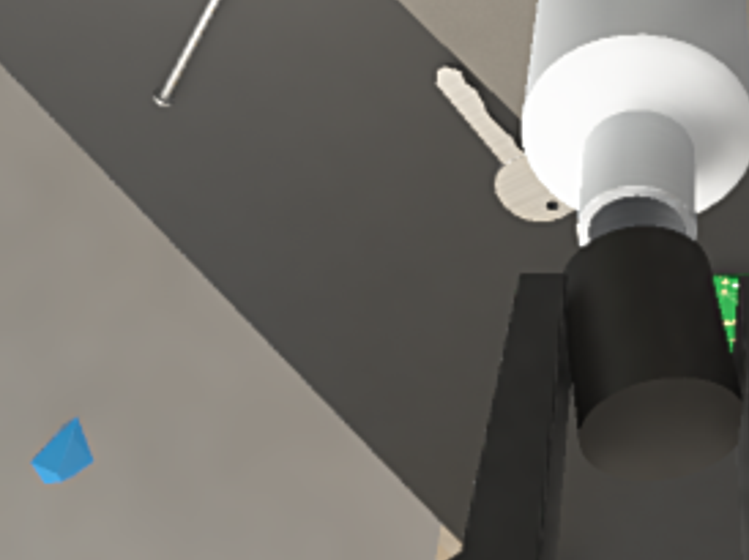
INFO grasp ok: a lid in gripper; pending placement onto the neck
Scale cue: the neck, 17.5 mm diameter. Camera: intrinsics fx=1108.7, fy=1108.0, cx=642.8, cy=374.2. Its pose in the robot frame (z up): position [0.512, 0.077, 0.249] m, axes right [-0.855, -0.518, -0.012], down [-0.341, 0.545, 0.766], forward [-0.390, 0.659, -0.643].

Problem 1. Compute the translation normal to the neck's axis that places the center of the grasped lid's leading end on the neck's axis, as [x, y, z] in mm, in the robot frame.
[0.0, 0.0, 0.0]
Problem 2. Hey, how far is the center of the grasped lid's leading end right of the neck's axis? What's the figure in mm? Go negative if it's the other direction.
0
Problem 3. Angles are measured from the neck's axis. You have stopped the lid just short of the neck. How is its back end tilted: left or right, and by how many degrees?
Right, 8°
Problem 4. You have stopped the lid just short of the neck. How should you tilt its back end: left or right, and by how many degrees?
Left, 8°
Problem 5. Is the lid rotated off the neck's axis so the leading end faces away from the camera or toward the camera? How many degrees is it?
0°
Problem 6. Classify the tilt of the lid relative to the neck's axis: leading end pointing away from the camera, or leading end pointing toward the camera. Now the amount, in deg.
0°
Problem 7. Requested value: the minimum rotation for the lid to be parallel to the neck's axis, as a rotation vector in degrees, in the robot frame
[-4, 7, 0]
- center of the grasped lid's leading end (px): [635, 280]
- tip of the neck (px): [636, 233]
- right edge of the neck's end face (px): [696, 234]
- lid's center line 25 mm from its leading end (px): [661, 421]
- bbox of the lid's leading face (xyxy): [560, 224, 710, 331]
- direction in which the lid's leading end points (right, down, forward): [-0.13, -0.76, 0.63]
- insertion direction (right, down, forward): [0.01, -0.77, 0.64]
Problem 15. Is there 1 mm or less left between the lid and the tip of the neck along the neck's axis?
no
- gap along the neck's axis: 10 mm
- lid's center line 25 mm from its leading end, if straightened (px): [632, 422]
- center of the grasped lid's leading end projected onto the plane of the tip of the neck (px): [636, 233]
